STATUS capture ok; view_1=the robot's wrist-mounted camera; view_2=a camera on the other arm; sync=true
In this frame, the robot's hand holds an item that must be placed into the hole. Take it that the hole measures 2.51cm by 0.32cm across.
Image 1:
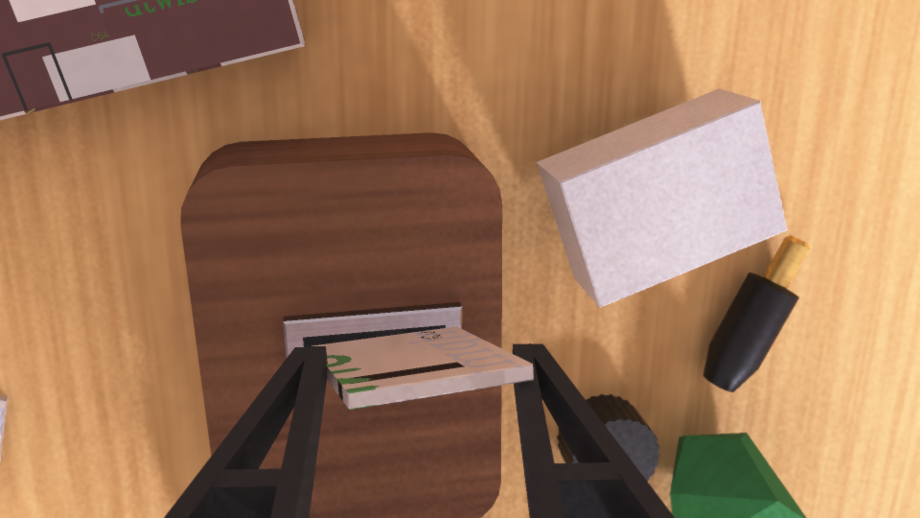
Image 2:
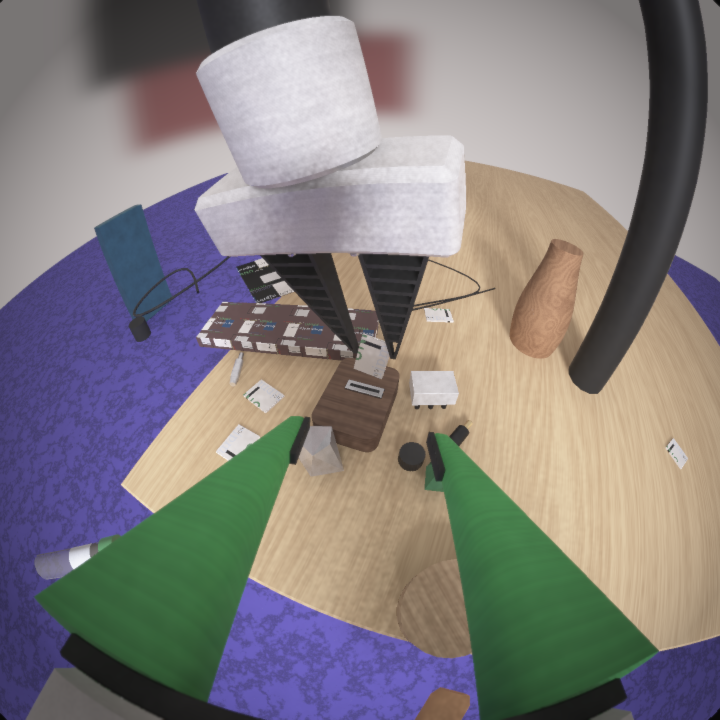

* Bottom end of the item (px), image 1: (385, 342)
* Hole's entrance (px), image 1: (375, 339)
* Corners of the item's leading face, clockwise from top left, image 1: (310, 345), (456, 326), (457, 338), (311, 359)
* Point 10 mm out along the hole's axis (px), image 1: (380, 364)
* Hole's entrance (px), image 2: (364, 388)
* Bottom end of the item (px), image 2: (367, 373)
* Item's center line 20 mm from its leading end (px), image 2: (374, 352)
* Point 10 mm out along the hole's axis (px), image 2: (364, 379)
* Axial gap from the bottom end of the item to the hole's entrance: 12.5 mm
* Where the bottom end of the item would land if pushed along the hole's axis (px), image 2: (367, 383)
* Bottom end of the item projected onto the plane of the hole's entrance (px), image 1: (379, 312)
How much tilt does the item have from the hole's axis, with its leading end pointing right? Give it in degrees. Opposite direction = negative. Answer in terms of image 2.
-12.5
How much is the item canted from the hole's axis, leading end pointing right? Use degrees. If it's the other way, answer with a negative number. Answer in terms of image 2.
-12.5
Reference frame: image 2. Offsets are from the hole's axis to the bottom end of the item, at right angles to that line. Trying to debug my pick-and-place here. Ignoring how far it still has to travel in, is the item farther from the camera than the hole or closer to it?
Farther
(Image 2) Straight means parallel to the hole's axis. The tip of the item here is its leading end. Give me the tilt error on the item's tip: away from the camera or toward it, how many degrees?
Toward the camera, 11.1°
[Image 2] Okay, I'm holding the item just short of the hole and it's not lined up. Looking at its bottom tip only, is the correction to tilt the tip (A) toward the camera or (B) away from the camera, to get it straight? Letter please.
B
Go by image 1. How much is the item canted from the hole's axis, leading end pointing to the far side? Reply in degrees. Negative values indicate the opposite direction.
13.1
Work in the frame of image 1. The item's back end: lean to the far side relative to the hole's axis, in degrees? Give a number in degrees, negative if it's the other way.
-13.1
